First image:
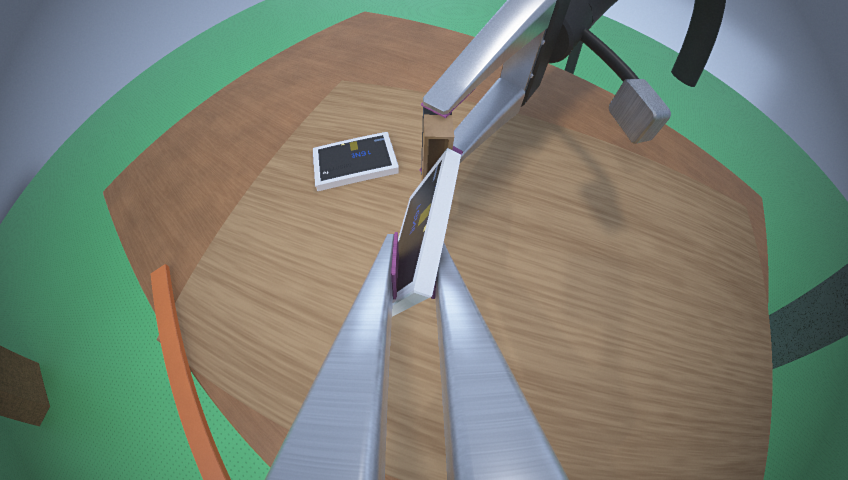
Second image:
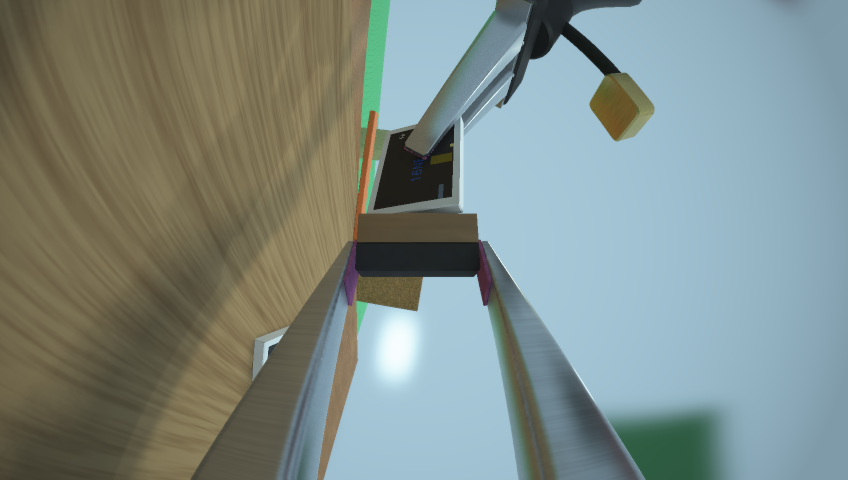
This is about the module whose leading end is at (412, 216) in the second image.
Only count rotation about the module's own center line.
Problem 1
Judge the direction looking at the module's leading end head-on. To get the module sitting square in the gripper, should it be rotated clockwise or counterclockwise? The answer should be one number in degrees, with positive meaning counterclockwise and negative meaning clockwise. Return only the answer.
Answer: -22
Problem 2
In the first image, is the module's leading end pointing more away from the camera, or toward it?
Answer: away
